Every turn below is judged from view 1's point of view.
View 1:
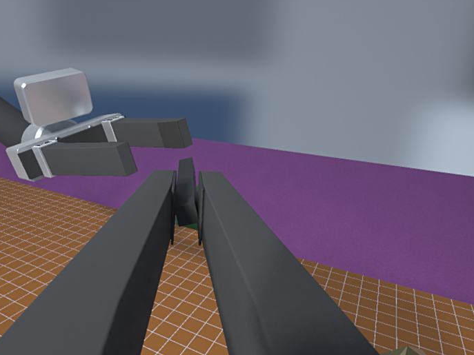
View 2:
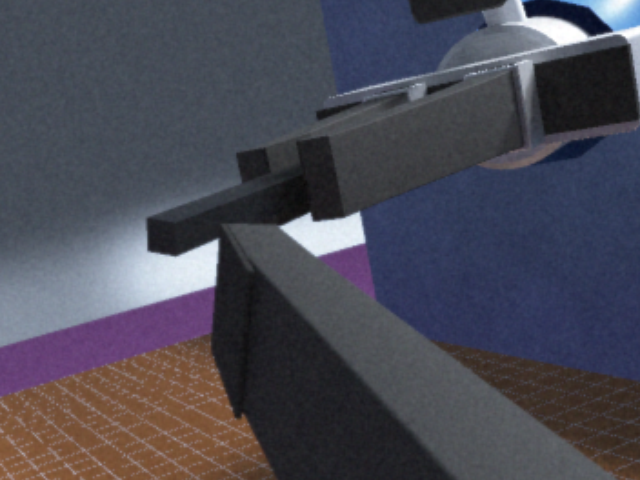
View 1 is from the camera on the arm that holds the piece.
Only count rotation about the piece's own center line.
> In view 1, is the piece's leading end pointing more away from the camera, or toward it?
Away

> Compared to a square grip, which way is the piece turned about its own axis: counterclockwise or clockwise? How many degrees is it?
15° counterclockwise
